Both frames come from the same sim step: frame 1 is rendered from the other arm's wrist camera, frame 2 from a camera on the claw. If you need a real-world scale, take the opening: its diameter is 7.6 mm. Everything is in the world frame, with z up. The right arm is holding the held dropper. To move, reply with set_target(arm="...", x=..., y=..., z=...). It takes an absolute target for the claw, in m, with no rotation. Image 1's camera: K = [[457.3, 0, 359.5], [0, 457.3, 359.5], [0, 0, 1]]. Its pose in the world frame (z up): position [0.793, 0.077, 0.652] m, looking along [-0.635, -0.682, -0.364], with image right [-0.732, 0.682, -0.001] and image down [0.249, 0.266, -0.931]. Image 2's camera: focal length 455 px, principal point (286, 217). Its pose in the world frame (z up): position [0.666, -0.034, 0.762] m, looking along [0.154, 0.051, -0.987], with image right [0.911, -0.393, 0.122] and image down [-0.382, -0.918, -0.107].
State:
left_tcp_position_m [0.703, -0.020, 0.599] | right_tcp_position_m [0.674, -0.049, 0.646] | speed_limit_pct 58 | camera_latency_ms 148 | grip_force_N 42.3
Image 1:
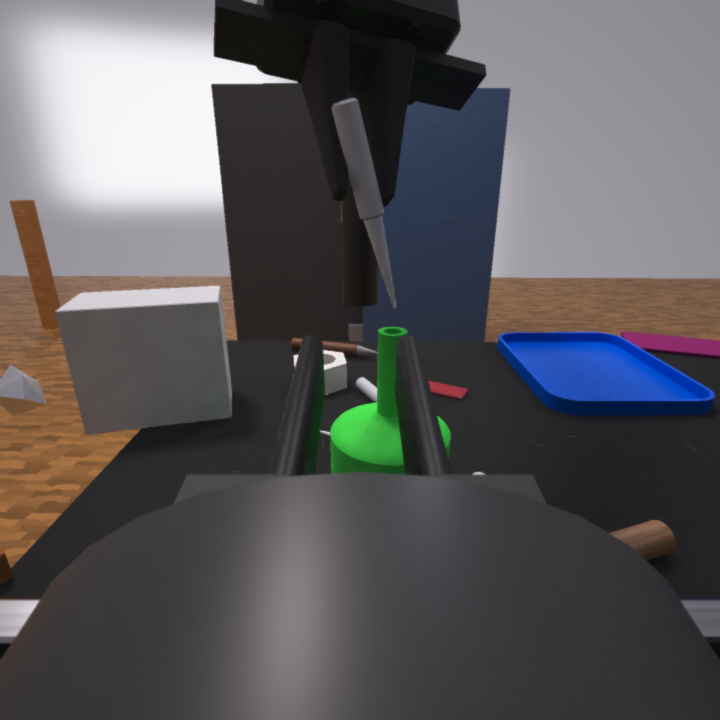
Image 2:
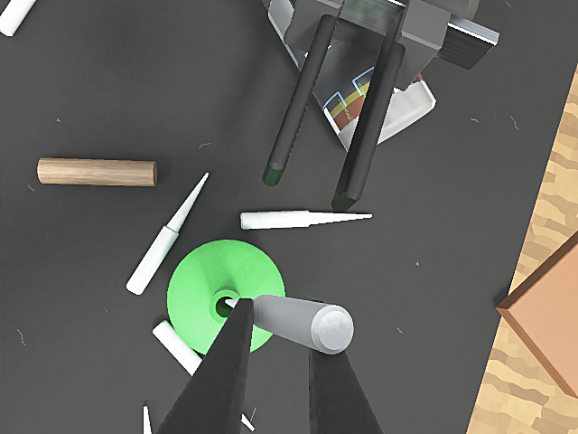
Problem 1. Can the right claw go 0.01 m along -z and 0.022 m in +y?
set_target(arm="right", x=0.674, y=-0.027, z=0.636)
